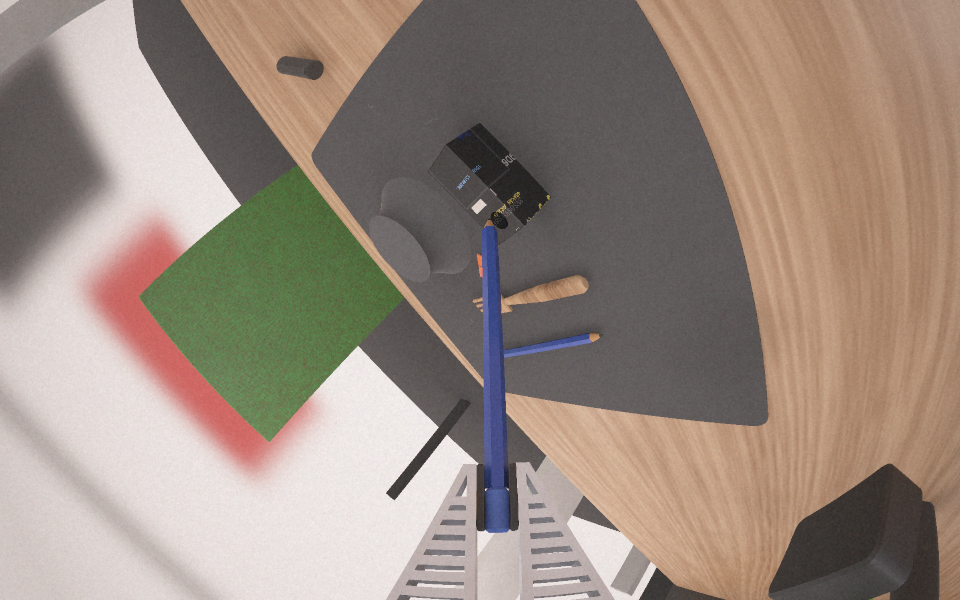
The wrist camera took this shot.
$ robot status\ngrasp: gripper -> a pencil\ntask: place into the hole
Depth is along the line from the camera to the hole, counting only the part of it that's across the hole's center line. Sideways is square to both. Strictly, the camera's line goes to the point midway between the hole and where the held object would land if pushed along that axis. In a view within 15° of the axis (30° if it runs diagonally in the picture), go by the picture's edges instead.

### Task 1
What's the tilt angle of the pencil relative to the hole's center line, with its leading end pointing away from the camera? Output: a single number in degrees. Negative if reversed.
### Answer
22

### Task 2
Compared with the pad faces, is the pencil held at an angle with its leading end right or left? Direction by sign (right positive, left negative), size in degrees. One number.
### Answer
0

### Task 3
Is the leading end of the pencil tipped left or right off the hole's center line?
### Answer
left

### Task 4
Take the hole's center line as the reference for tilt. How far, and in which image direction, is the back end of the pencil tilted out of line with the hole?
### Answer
28° to the right
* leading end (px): (489, 218)
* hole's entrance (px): (499, 220)
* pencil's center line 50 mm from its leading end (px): (491, 292)
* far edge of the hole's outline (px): (494, 225)
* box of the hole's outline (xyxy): [490, 211, 508, 229]
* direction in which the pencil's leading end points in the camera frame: [0.00, -0.78, 0.63]
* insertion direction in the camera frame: [0.57, -0.66, 0.49]
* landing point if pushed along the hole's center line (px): (492, 215)
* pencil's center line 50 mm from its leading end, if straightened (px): (427, 279)
